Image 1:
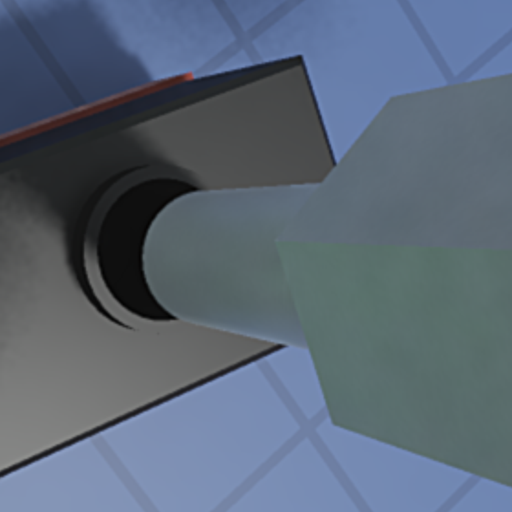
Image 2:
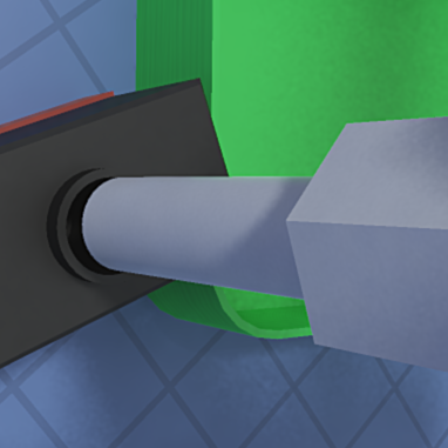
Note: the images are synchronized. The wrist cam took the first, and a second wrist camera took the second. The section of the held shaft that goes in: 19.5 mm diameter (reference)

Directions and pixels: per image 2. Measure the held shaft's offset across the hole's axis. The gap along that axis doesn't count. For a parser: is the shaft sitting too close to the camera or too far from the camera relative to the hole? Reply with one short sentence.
It is too close to the camera.

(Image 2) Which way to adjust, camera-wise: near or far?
Far.

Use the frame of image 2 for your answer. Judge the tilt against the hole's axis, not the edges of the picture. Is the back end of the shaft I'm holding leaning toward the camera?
No.

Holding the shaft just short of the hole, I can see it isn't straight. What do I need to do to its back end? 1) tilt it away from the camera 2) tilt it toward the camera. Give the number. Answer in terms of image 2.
2

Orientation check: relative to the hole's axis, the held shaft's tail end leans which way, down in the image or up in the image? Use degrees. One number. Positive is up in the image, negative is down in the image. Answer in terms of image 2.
0

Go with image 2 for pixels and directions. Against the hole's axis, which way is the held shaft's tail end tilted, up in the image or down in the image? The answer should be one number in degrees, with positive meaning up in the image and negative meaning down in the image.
0
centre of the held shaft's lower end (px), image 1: [206, 257]
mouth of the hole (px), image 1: [164, 249]
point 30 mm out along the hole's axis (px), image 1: [251, 257]
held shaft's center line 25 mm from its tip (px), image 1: [273, 263]
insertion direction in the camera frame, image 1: [-0.38, -0.01, 0.92]
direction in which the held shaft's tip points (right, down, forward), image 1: [-0.31, 0.00, 0.95]
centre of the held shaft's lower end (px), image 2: [123, 223]
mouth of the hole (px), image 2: [111, 226]
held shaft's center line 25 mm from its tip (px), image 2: [196, 229]
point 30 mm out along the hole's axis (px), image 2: [184, 231]
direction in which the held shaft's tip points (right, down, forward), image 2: [-0.63, -0.02, 0.77]
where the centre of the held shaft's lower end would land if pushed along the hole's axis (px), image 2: [100, 222]
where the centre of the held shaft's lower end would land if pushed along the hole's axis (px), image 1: [179, 255]

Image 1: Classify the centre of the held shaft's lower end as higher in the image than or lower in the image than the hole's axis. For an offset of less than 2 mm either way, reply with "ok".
ok
